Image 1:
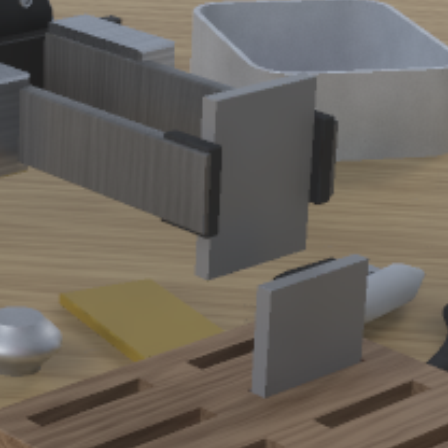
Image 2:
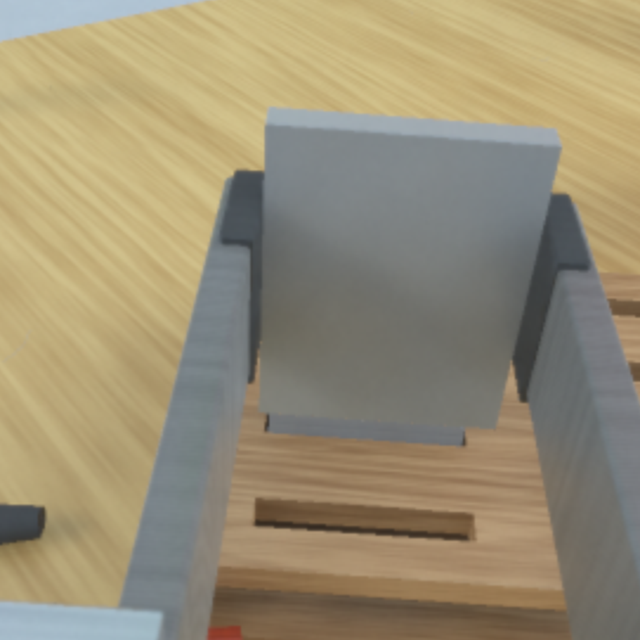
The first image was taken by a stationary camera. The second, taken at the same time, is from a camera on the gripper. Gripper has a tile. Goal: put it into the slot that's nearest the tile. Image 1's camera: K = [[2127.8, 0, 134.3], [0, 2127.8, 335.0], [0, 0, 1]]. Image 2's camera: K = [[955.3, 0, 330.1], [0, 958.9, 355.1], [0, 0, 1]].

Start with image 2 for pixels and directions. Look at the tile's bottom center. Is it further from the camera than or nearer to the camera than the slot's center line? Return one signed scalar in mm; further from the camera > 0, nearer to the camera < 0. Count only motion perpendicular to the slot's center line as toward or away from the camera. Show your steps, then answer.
Image 2: bottom at (377, 411), slot at (364, 519)
Image 1: bottom at (251, 262), slot at (244, 347)
Let g be the gap along the axis, d the offset away from image 2's camera, and s the offset to the right in image 2
s ≈ -0.2 mm
In image 2 it looks 18.0 mm out along the axis: 0.66 g + 0.75 d = 18.0
In image 1 it looks 24.2 mm out along the axis: 0.92 g - 0.29 d - 0.26 s = 24.2
Solving: g = 26.5 mm, d = 0.7 mm
Answer: +0.7
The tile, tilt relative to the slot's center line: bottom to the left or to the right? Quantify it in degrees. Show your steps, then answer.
Bottom at (377, 411)
50 mm back along its center line: (411, 137)
If it were straight, that would be at (411, 137)
The difference has a component of 0.2 px to the right
At about 7.41 px/mm, that's 0.2 / 7.41 = 0.0 mm
Its top leans asin(0.0 / 50) = 0° that way
Answer: 0°
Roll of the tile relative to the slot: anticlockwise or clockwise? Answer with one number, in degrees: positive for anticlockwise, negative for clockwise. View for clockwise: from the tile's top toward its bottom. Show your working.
Across its bottom, its midline runs from (260, 403) to (493, 419)
Matched to the slot, that would run from (260, 403) to (493, 419)
So it's rolled about 0°
Answer: 0
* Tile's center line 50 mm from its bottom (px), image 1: (260, 92)
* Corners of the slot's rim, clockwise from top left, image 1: (184, 361), (285, 326), (302, 334), (202, 369)
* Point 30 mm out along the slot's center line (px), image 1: (250, 250)
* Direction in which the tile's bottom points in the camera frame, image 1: [-0.03, 0.92, 0.39]
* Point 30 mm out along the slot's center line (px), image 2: (379, 398)
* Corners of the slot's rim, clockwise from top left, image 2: (255, 497), (473, 513), (476, 542), (251, 526)
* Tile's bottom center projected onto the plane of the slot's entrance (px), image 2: (363, 516)
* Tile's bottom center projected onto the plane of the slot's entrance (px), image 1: (246, 348)
